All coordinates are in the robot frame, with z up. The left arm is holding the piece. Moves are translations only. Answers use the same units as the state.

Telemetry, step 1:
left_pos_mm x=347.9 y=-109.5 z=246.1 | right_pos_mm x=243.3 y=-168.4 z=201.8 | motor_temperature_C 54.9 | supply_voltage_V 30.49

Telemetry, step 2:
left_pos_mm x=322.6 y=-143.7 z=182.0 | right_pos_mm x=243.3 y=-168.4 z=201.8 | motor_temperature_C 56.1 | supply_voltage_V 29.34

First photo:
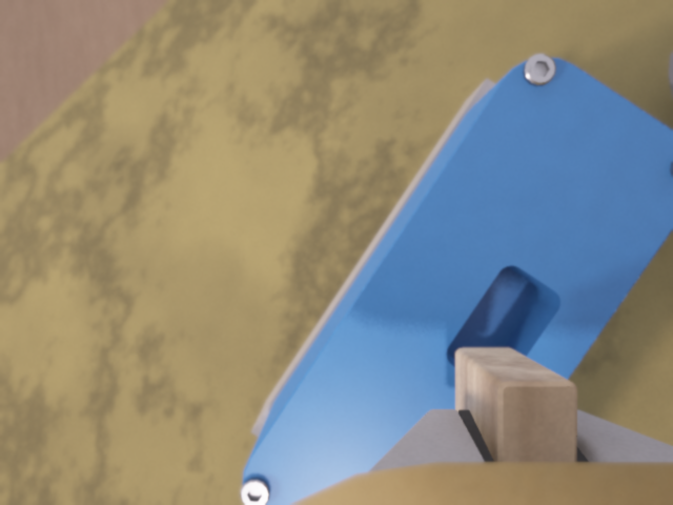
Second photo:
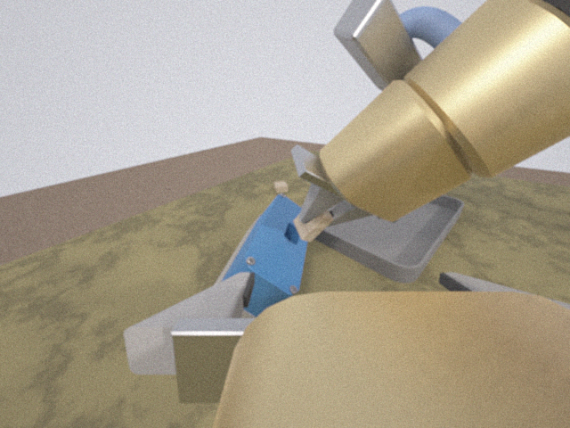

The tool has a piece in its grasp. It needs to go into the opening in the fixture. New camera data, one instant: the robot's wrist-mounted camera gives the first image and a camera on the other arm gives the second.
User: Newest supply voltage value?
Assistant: 29.34 V
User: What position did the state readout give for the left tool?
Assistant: x=322.6 y=-143.7 z=182.0
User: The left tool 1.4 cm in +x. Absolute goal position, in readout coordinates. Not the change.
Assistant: x=336.6 y=-143.7 z=182.0
